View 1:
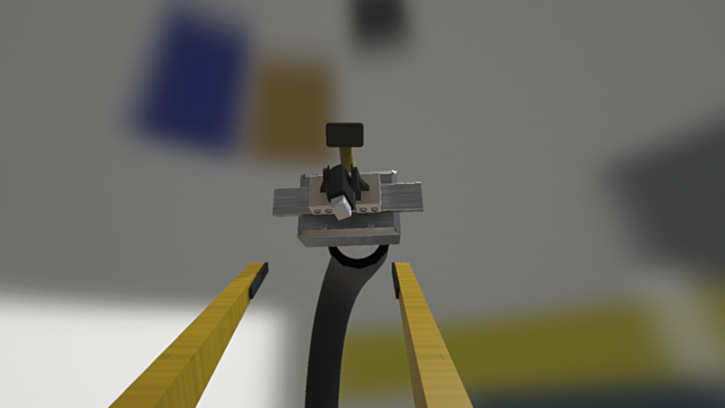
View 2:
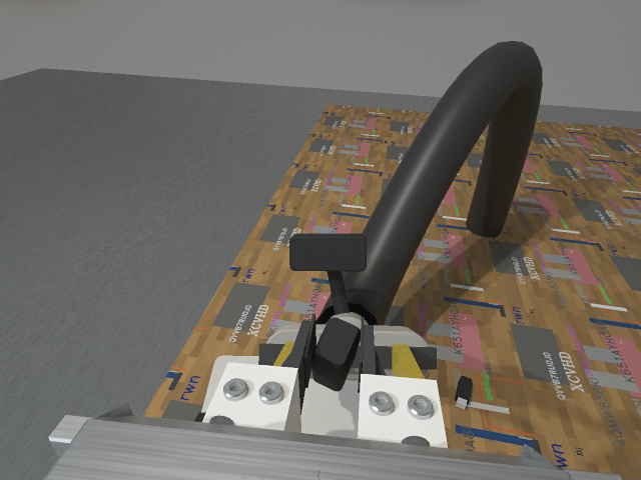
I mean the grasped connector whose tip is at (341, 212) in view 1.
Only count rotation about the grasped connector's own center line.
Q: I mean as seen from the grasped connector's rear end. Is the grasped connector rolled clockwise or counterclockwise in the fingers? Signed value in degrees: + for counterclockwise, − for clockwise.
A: -19
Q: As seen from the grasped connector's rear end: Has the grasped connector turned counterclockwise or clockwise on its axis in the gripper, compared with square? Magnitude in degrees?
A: Clockwise, 19°
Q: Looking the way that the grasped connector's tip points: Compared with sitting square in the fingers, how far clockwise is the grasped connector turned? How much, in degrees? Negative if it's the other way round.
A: 19
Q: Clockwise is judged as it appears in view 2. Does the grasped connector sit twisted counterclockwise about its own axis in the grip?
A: No
